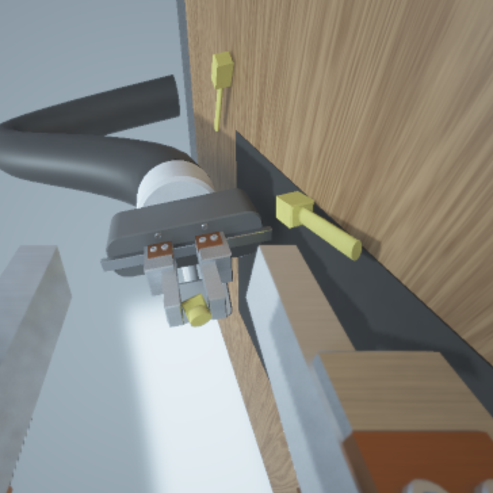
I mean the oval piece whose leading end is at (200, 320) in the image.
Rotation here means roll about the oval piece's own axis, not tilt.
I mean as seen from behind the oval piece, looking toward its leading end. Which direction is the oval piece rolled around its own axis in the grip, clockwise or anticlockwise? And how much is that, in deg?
clockwise, 16 deg
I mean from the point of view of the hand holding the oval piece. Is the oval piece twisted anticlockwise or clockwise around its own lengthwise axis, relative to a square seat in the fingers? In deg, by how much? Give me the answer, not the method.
clockwise, 16 deg
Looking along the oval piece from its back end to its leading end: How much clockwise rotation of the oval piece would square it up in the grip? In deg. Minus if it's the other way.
-16
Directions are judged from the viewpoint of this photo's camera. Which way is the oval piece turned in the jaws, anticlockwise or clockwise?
anticlockwise
